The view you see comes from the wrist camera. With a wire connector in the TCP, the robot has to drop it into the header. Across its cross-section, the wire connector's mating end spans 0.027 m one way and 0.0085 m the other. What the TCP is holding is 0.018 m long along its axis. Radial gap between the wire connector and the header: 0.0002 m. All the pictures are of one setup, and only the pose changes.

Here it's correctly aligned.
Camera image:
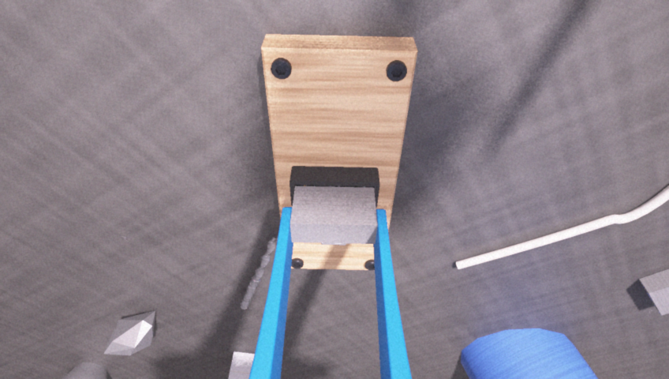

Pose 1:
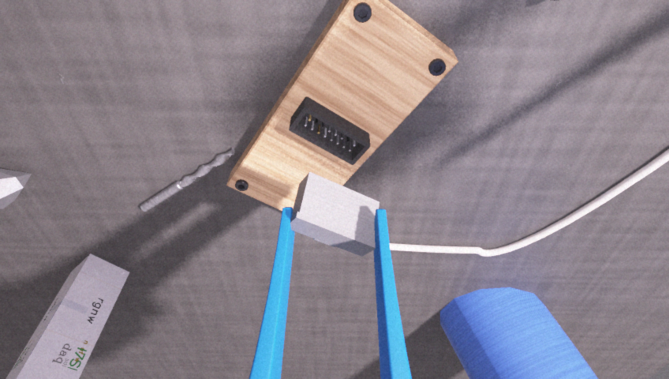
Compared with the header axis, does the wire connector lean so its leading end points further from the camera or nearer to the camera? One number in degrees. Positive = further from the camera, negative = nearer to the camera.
-14
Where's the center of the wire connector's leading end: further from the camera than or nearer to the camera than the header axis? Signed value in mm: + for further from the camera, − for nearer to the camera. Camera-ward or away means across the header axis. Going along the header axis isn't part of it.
3.1
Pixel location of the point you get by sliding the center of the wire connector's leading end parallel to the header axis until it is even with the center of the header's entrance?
[340, 144]

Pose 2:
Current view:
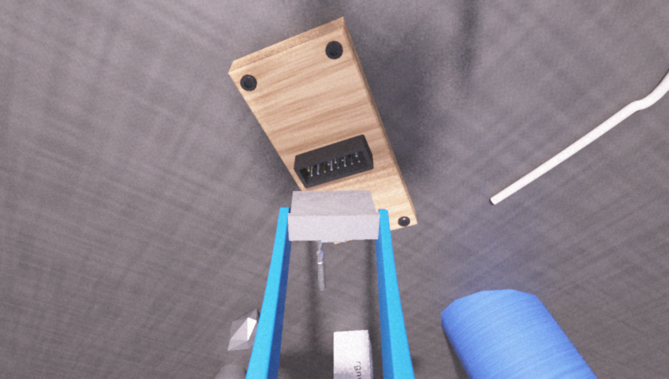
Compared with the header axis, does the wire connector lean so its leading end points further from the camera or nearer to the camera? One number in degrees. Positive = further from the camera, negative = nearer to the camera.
16
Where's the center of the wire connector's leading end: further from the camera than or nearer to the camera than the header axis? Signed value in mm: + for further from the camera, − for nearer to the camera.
-5.0
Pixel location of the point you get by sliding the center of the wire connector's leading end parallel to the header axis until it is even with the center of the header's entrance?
[332, 158]

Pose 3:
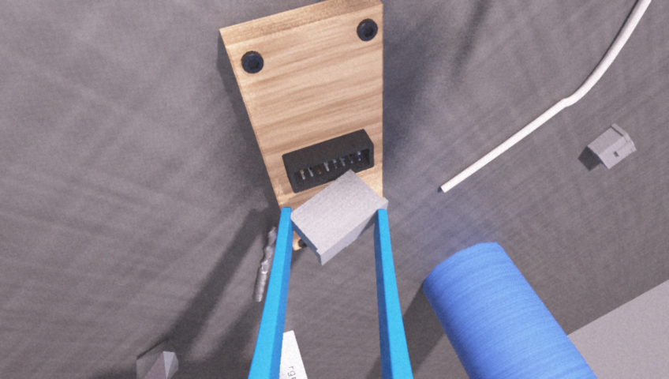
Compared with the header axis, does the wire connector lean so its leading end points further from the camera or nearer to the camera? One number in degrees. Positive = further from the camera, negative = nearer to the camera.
-13
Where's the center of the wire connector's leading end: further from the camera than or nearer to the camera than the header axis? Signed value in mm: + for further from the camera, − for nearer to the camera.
2.2
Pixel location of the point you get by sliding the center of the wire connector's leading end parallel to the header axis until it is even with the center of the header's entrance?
[313, 182]

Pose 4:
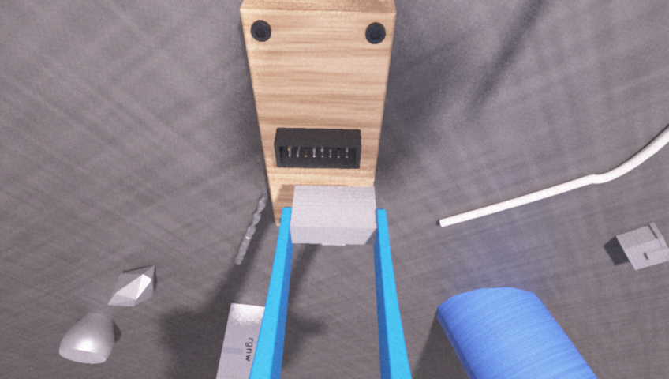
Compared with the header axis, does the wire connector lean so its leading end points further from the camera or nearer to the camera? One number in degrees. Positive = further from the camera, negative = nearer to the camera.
1
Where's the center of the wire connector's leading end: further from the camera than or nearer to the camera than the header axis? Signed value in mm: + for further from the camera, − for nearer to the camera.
4.6
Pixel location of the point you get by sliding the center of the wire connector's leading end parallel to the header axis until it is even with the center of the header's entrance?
[335, 166]

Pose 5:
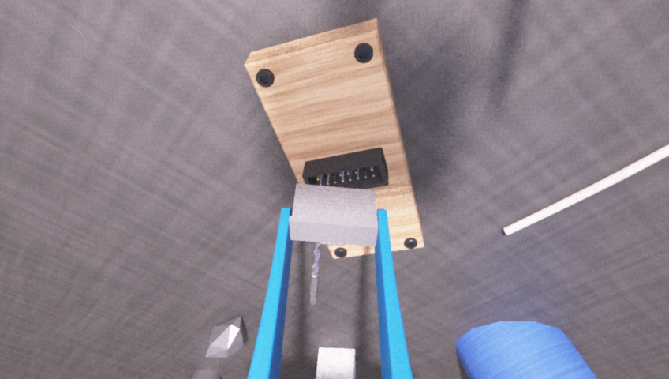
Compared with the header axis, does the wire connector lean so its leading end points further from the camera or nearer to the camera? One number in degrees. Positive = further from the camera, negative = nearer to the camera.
0
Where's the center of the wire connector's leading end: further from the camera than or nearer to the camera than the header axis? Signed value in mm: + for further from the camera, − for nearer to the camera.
-2.7
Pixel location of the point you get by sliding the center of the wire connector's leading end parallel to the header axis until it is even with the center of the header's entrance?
[336, 174]

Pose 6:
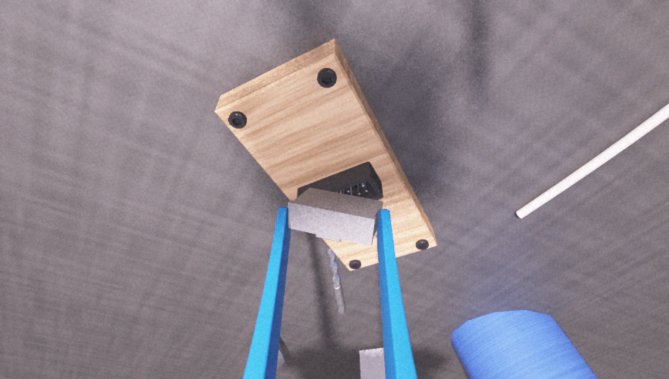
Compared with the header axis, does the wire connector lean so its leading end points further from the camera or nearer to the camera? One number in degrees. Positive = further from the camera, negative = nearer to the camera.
27
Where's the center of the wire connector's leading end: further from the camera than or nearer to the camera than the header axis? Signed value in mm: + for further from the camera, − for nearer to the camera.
-3.8
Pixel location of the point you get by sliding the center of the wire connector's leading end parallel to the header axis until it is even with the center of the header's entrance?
[344, 193]

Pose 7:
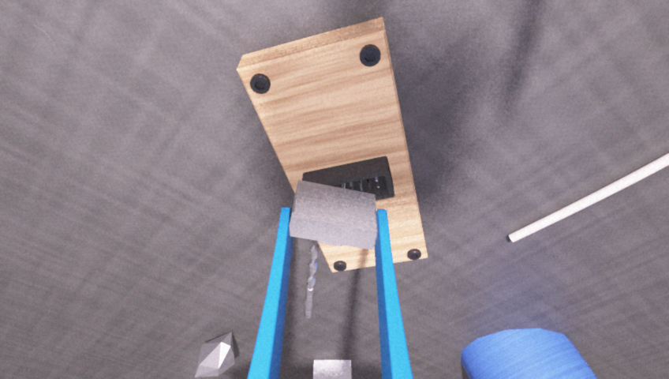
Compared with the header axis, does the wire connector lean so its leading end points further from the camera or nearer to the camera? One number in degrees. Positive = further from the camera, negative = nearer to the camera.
0
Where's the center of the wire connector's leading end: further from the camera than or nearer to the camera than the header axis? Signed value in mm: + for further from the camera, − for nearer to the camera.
1.2
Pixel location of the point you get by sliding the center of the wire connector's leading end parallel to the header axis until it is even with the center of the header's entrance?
[334, 195]
